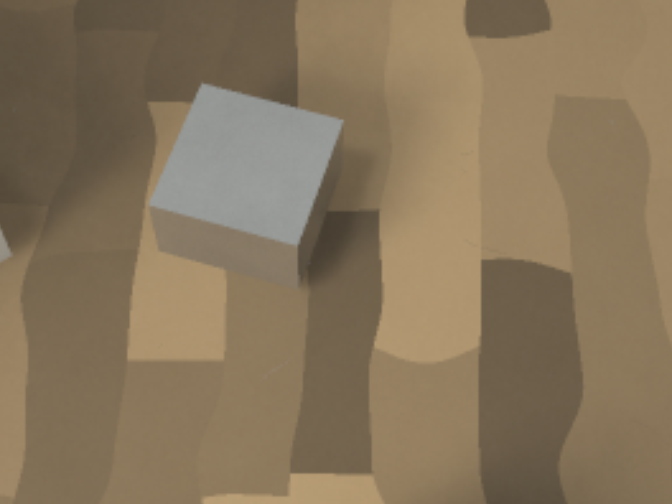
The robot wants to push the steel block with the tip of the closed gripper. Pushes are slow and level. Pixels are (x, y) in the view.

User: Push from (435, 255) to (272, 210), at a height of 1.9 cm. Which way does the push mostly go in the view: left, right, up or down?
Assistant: left

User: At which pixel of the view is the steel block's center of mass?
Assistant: (250, 186)

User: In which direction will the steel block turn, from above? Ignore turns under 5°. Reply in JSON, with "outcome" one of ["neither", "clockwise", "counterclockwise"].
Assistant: {"outcome": "clockwise"}
